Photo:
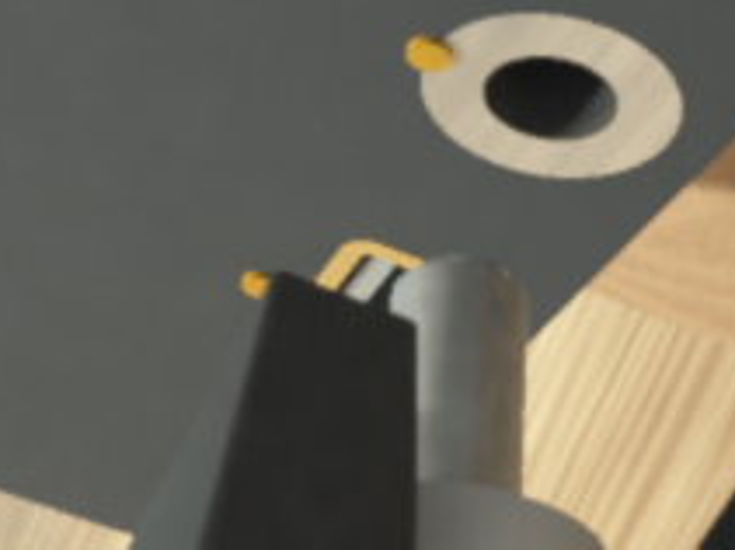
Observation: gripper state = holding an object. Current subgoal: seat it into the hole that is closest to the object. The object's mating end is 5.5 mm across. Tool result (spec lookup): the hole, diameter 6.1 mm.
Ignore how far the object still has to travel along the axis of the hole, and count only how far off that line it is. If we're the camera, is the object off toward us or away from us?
away from us

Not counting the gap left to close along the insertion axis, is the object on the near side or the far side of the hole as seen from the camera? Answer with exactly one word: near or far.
far

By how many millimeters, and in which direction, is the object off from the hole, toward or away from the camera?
0.7 mm away from the camera

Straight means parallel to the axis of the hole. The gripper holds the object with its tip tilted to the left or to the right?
The tip is tilted to the left.

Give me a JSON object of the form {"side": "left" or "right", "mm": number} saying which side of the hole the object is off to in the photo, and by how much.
{"side": "left", "mm": 2.6}
